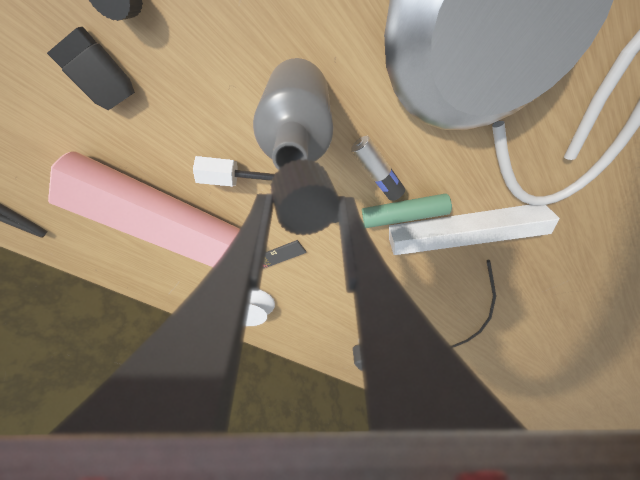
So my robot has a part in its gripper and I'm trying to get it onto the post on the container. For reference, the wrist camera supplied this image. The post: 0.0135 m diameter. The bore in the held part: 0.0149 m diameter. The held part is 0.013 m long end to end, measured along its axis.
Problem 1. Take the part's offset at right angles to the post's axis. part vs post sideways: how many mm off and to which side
4.3 mm, right
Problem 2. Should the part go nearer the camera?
No
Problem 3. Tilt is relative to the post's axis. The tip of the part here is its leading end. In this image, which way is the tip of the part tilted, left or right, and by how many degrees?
Left, 14 degrees
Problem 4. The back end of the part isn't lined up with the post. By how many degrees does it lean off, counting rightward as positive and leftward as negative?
+14°
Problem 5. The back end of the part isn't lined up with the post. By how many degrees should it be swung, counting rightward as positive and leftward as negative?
-14°
